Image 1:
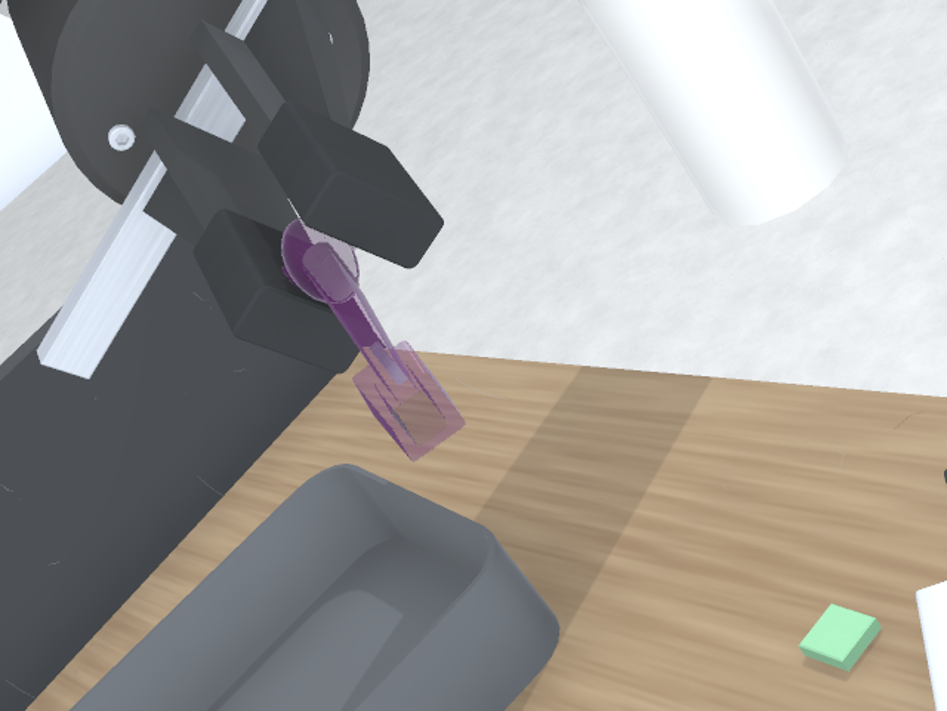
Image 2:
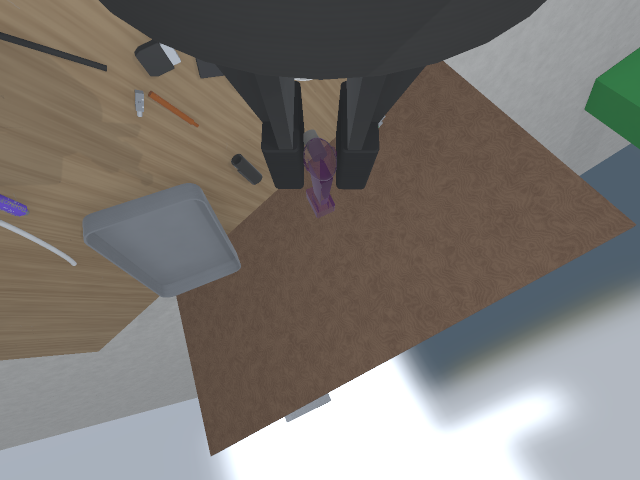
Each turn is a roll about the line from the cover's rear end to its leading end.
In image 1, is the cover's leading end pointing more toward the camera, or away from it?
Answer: Toward
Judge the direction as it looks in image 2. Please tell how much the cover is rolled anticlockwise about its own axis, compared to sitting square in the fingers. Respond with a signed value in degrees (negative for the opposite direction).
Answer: 26
